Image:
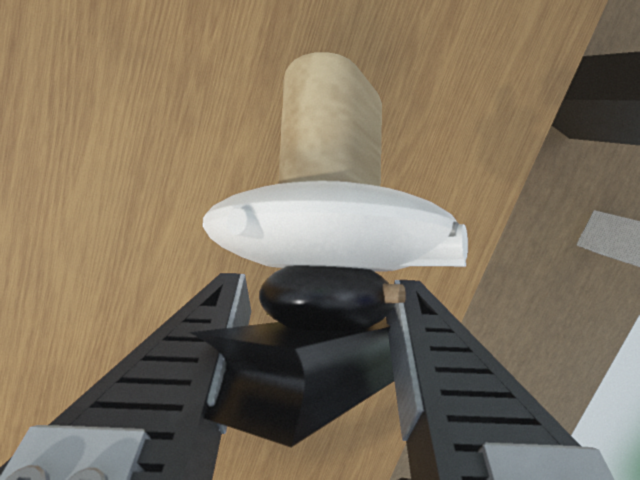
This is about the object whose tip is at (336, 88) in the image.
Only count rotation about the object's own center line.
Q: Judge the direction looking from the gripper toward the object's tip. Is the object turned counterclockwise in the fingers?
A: Yes
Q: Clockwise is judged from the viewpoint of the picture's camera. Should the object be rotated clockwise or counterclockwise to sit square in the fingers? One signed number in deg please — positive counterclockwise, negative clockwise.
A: -31
